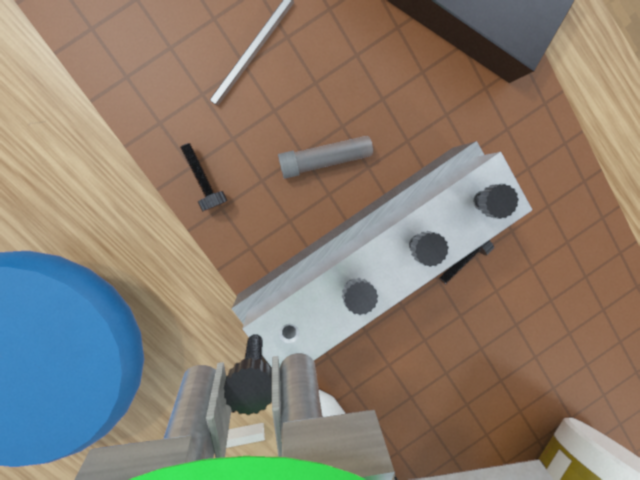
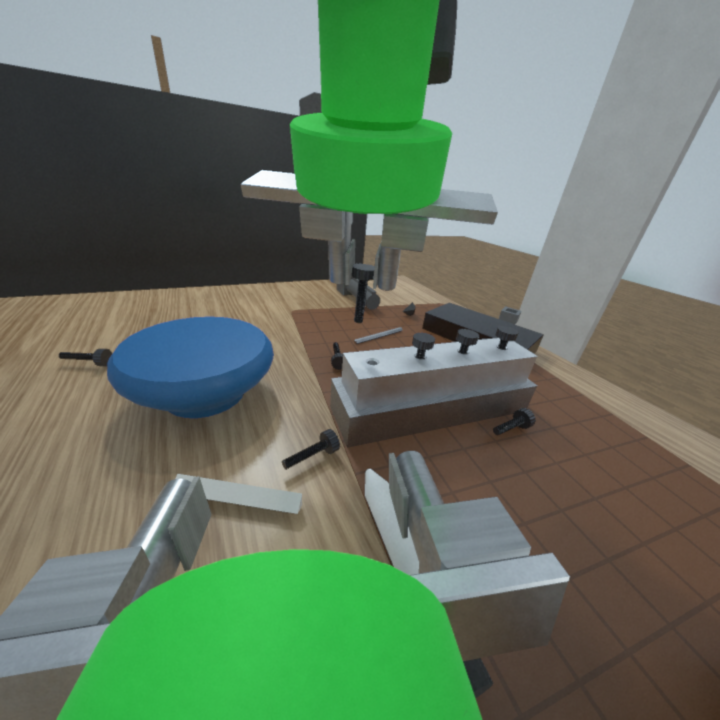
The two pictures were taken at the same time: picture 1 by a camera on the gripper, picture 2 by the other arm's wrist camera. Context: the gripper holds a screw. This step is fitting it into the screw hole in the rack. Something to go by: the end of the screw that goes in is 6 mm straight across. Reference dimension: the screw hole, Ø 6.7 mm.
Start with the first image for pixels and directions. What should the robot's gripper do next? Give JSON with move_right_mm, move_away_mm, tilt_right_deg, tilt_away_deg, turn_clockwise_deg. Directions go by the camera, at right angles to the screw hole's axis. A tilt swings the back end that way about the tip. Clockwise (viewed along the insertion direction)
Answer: {"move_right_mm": 13.6, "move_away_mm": 5.9, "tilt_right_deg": -2, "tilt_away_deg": 0, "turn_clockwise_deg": 0}
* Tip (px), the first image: x=255, y=341
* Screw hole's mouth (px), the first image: x=289, y=333
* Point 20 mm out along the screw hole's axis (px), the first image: x=290, y=353
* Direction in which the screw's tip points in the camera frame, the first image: [-0.13, -0.13, 0.98]
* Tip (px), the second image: x=358, y=321
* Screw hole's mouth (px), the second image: x=372, y=361
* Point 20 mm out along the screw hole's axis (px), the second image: x=375, y=333
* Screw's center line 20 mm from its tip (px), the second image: x=362, y=290
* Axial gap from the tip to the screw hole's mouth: 22.5 mm
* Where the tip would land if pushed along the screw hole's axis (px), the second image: x=355, y=352
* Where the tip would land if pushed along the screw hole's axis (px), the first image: x=259, y=319
